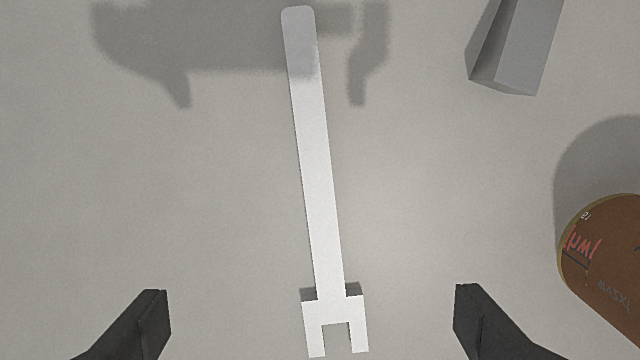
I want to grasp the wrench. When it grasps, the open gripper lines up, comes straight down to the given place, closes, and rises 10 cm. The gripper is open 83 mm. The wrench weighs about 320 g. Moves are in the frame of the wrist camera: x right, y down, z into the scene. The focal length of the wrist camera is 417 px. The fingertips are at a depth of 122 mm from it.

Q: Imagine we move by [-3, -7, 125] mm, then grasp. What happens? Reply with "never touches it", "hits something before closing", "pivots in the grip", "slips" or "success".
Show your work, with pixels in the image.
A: Open fingertips: [241, 233] and [381, 230]
Their height above the table: 7 mm
Way in: clear.
The fingers overlap it by 3 mm from their tips.
Width at the pads: 17 mm
Once gripped, the pads press on it head-on.
Weight: about 320 g
Center of mass: [321, 211], 11 mm horizontally from the middle of where it's gripped
The pads can hold that.
Answer: success
